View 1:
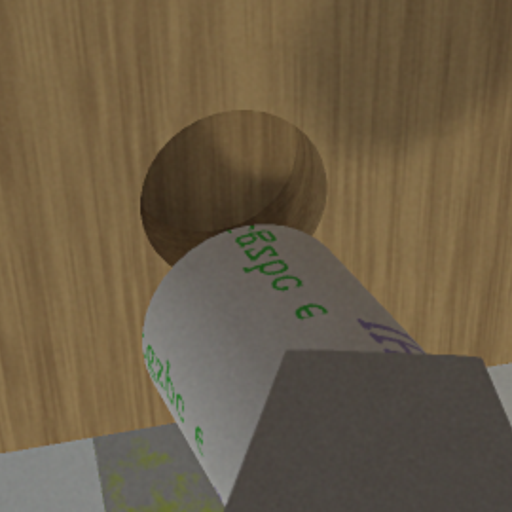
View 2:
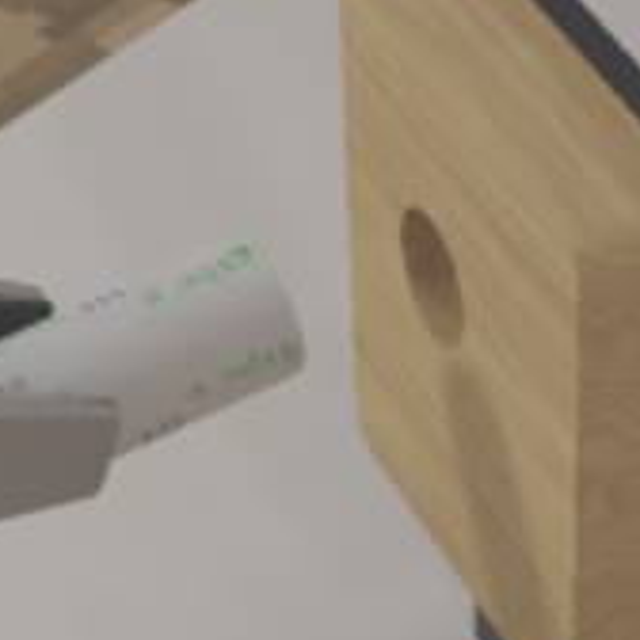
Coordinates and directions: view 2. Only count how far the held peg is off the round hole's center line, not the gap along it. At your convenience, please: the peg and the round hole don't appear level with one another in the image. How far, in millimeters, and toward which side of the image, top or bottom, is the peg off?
Toward the top, 4 mm
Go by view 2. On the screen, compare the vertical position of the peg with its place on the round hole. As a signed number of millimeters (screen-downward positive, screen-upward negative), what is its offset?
-4 mm
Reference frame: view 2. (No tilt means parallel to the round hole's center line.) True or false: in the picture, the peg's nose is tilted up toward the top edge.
True
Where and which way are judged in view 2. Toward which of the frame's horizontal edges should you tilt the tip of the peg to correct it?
Toward the bottom edge
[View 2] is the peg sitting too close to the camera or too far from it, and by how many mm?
too close to the camera, 4 mm
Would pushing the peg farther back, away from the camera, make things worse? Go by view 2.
No
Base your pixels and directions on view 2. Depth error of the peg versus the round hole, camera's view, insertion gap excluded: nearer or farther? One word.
nearer
